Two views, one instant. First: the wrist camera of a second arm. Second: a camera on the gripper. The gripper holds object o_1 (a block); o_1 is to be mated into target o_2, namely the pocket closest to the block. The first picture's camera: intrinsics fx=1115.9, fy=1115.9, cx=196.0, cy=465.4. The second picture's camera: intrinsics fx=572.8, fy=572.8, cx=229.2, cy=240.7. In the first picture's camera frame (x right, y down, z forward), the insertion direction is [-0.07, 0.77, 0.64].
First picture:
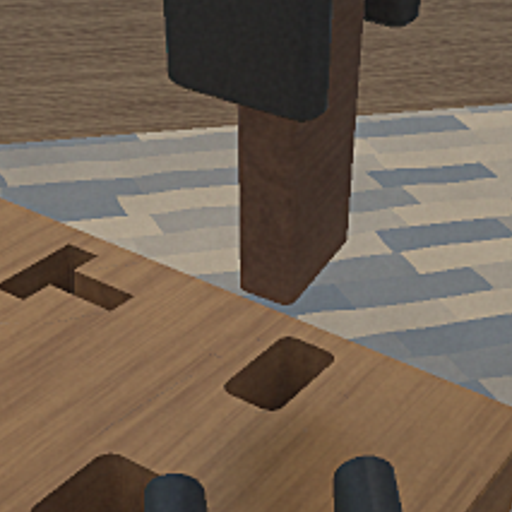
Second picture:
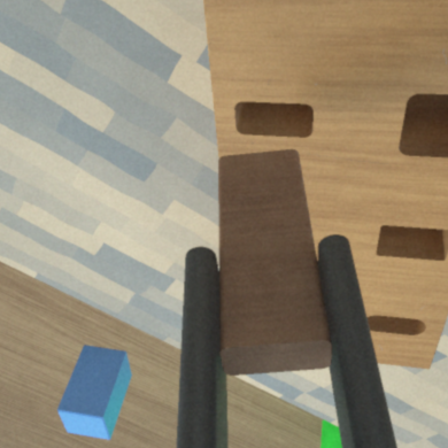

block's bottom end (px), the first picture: [294, 261]
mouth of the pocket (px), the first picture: [280, 372]
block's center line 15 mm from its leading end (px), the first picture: [297, 171]
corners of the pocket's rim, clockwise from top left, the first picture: [217, 388], [285, 333], [339, 356], [274, 414]
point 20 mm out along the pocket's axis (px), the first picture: [296, 255]
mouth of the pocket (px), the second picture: [273, 119]
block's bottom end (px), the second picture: [259, 167]
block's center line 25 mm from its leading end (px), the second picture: [266, 245]
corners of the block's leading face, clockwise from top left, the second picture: [217, 156], [298, 148], [299, 178], [221, 185]
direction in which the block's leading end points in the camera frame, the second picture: [-0.02, -0.71, 0.70]
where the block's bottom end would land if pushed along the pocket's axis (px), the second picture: [269, 122]
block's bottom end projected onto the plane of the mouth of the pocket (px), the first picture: [280, 366]
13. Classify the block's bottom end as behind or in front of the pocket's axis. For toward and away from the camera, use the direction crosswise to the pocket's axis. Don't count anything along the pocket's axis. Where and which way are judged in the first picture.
behind
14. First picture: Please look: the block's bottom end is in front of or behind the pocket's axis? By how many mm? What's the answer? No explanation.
1.4 mm behind
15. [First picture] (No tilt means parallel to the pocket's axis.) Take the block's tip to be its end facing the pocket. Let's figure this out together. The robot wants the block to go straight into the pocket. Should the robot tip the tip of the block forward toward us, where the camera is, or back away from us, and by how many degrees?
Forward toward us, 10 degrees.
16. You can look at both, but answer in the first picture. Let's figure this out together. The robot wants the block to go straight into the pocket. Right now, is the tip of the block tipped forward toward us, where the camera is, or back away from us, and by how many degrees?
Back away from us, 10 degrees.
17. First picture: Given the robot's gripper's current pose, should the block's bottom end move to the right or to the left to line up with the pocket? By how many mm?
0.1 mm right
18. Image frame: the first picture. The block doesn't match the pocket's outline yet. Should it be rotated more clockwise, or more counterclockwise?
It should be rotated more clockwise.
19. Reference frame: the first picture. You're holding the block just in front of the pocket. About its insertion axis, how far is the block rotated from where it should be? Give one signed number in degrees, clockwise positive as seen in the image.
-2°
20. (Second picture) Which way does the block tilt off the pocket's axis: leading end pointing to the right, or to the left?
left
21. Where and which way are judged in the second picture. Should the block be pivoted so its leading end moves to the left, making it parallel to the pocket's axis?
no
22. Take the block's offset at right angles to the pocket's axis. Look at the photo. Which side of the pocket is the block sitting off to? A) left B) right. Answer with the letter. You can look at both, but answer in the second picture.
A
